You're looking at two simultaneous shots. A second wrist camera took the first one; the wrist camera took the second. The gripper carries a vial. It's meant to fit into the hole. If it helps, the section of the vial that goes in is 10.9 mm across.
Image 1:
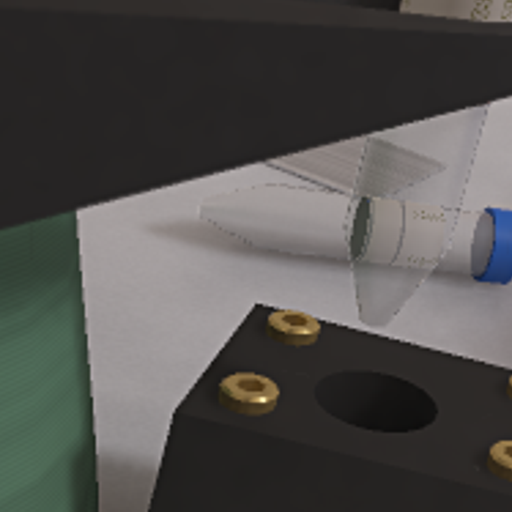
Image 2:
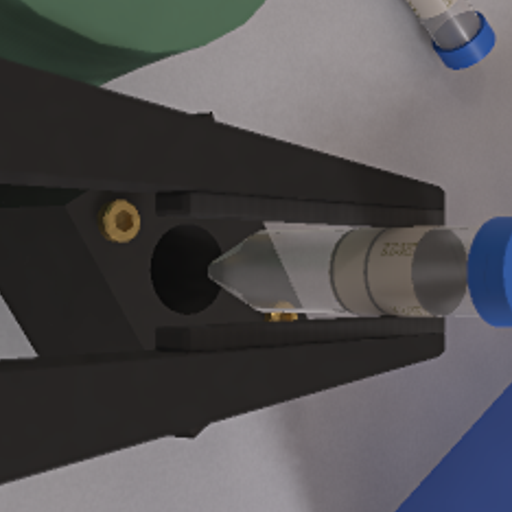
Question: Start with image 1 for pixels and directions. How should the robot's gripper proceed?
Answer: Shift the vial 2.5 mm right and 3.6 mm away from the camera. Then guide it straight in.
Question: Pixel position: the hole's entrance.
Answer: (376, 400)
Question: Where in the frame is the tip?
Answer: (373, 321)
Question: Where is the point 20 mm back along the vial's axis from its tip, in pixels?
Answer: (423, 140)
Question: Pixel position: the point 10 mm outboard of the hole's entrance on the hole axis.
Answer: (400, 315)
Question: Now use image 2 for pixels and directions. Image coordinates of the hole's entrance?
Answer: (188, 269)
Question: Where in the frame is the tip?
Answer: (215, 270)
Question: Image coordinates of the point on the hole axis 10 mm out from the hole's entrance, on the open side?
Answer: (238, 269)
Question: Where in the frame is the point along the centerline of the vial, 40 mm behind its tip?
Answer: (449, 271)
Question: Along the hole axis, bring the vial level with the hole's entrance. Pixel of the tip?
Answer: (163, 270)
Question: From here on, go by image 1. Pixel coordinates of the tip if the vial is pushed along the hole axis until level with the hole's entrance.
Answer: (348, 411)
